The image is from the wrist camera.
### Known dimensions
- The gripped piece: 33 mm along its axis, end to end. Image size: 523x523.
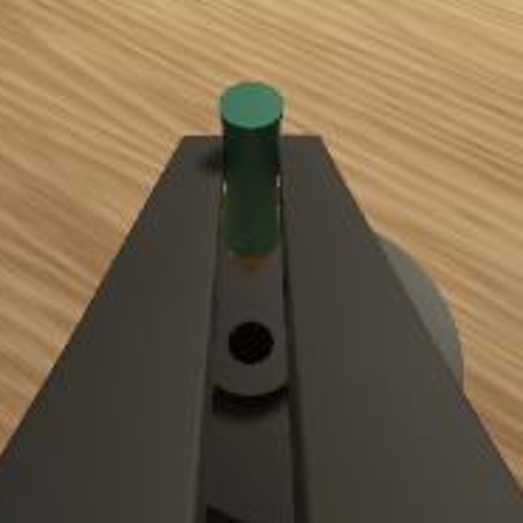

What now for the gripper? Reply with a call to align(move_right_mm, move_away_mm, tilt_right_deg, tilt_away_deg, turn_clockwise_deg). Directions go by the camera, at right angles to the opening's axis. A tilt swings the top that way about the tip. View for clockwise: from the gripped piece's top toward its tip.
align(0.0, 0.0, 0, 0, 0)
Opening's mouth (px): x=250, y=342
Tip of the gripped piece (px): x=250, y=266
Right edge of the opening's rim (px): x=272, y=342
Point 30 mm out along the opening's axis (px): x=250, y=204
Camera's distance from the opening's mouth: 20.3 cm
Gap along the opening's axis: 17 mm
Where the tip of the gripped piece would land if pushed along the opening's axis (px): x=250, y=342
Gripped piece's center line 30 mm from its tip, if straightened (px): x=251, y=118
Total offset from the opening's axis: 0 mm
